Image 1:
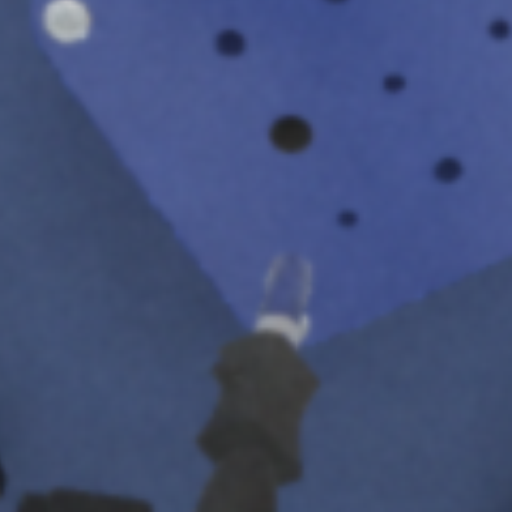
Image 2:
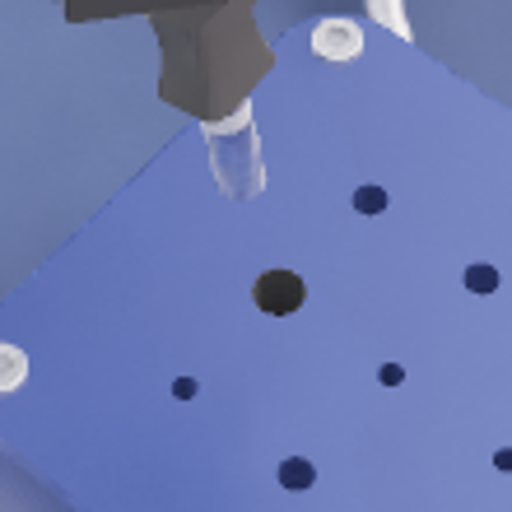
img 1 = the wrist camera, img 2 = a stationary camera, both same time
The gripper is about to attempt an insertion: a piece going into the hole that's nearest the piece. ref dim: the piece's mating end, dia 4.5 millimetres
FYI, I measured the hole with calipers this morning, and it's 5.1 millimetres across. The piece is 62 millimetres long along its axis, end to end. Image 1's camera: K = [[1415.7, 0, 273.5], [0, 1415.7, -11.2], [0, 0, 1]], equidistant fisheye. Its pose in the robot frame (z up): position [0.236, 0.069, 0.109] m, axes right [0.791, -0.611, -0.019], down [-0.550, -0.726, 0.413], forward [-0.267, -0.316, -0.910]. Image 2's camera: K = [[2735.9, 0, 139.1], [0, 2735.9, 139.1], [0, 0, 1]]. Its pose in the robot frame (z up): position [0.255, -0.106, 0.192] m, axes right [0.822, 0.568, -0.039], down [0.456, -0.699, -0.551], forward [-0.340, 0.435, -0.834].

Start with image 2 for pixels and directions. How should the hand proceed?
Tilt the piece's back end 7.6 deg to the right and 5.5 deg toward the viewer, pivoting on its tip. Move the piece 3.4 mm to the right and 1.5 mm away from the viewer. Then push it straight in.
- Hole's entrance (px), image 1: (290, 134)
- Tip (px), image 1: (291, 268)
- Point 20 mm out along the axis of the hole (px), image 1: (289, 231)
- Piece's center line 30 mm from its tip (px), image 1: (243, 485)
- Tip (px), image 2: (241, 182)
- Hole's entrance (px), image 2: (279, 292)
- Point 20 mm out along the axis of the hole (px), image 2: (279, 178)
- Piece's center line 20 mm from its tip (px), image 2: (207, 34)
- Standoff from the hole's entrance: 21.6 mm
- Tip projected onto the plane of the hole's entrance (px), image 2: (243, 305)
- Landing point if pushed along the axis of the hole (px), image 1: (293, 161)
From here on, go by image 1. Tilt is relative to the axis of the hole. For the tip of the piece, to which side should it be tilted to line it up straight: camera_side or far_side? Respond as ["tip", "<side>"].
["tip", "far_side"]
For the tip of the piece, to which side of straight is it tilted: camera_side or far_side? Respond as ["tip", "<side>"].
["tip", "camera_side"]
